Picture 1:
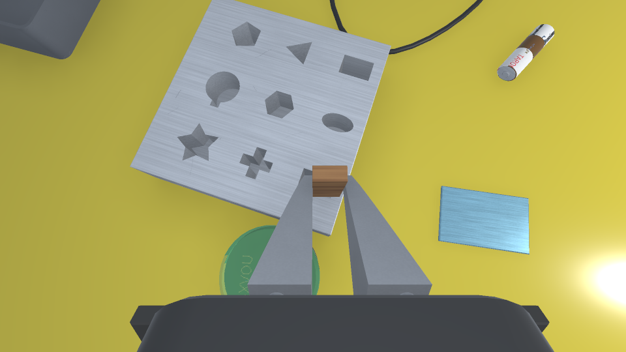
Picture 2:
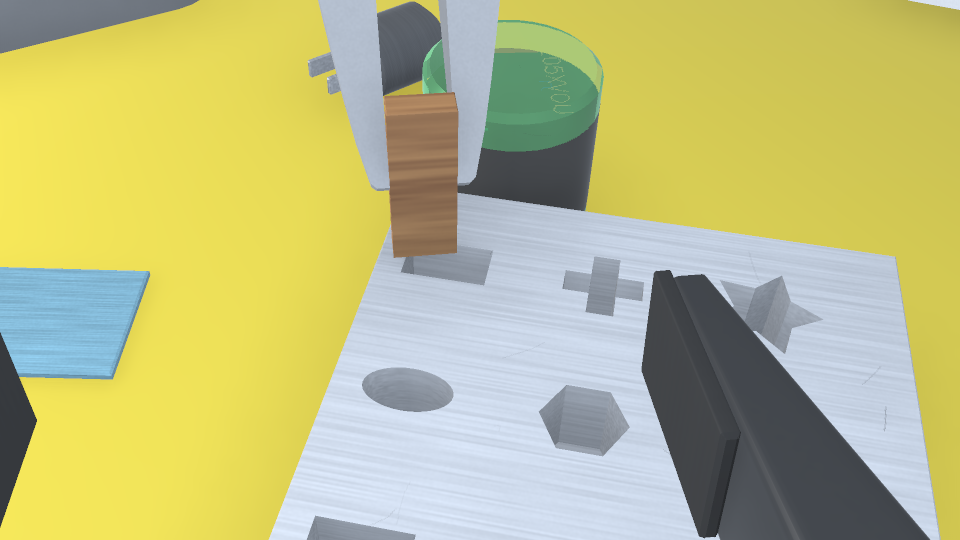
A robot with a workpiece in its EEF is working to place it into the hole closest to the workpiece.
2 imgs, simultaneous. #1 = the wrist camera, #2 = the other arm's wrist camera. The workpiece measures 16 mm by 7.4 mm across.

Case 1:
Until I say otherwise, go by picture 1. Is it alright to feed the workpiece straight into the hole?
No. Twist the workpiece 19° clockwise, as seen from its tail end. Move the workpiece 5.5 mm left and 4.9 mm up in the image. Then guide it straight in.
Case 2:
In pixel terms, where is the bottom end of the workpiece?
x=326, y=190
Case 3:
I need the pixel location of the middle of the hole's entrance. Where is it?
x=316, y=183
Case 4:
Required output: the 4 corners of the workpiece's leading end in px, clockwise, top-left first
x=312, y=184, x=339, y=184, x=339, y=196, x=312, y=196
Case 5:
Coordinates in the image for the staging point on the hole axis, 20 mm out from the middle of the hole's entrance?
x=317, y=175
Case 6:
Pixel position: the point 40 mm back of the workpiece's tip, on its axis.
x=329, y=175
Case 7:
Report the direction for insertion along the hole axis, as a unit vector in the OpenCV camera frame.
[0.00, 0.22, 0.98]
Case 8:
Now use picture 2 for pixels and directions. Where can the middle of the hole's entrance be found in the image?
x=447, y=261
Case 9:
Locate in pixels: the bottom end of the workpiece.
x=424, y=245
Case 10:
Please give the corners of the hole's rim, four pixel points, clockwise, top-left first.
x=412, y=238, x=493, y=250, x=484, y=285, x=400, y=272
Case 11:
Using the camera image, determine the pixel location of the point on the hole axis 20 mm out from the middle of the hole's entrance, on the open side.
x=447, y=201
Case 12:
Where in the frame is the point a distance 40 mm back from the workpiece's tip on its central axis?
x=421, y=117
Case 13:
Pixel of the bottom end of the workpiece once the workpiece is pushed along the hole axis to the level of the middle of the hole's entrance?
x=424, y=249
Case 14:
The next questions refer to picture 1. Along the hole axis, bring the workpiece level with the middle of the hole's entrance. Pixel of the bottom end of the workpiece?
x=326, y=191
